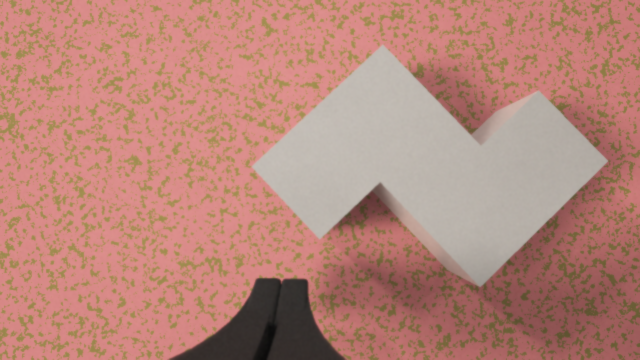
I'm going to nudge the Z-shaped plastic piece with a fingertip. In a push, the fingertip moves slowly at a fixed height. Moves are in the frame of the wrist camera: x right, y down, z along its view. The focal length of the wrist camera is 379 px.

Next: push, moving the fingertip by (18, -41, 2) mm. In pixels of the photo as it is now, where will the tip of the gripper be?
(338, 173)

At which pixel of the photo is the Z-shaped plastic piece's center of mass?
(418, 167)

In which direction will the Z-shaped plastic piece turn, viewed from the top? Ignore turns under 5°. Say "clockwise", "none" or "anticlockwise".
clockwise
